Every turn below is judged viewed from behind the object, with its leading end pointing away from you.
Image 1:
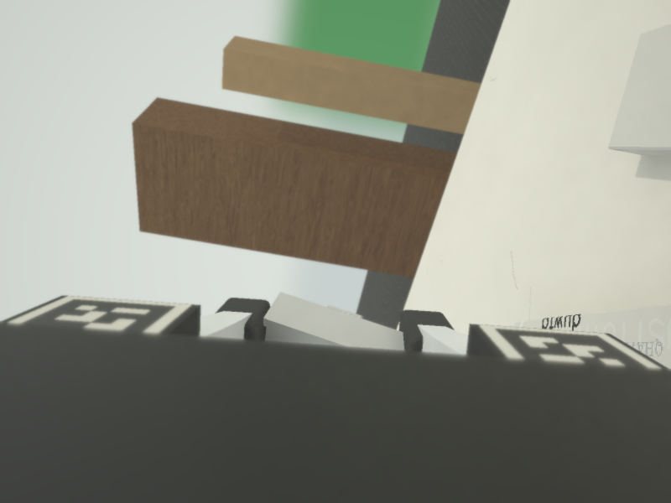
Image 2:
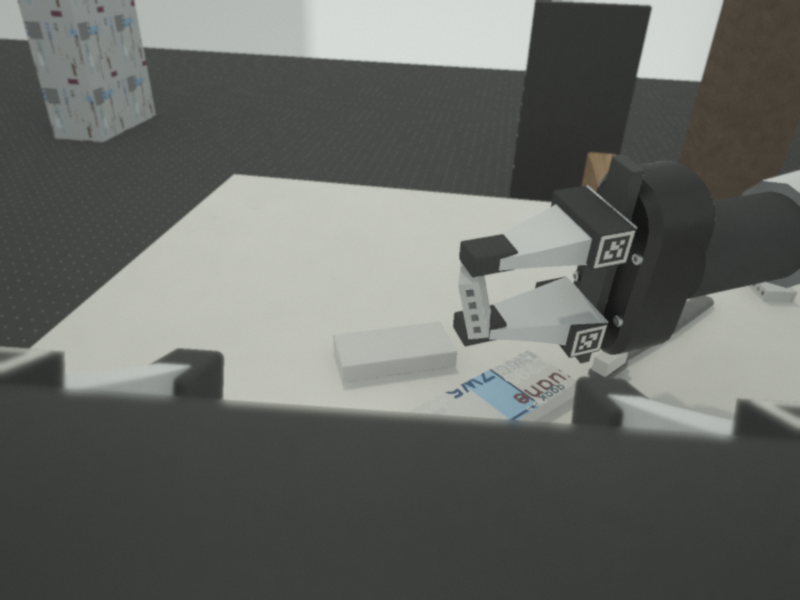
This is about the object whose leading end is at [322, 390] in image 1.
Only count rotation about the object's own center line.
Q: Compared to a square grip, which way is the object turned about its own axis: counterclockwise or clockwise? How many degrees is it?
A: clockwise, 14 degrees
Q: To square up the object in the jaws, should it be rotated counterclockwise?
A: yes
